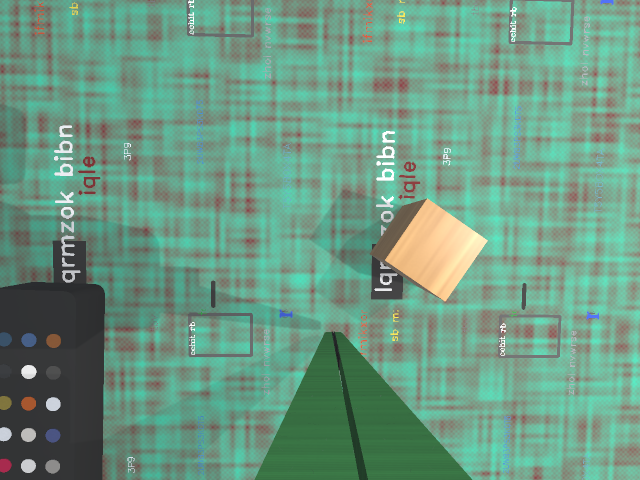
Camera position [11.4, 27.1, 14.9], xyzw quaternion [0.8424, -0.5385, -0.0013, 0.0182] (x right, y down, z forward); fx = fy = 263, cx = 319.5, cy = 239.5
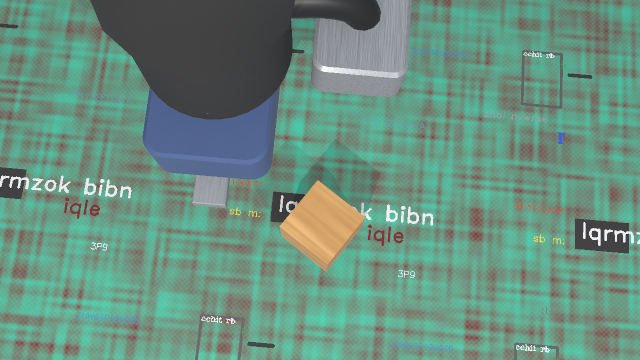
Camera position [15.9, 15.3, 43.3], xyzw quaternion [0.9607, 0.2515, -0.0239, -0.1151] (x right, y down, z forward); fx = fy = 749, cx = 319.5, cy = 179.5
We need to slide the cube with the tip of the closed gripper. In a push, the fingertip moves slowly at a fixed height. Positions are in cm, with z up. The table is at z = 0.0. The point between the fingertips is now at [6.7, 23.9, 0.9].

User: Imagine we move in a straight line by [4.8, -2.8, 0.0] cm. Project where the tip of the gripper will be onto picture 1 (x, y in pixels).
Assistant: [418, 276]

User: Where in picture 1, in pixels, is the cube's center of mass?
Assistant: [421, 248]

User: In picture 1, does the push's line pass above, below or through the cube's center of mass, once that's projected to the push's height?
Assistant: Below it

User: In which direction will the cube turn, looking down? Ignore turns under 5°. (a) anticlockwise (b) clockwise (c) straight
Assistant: a
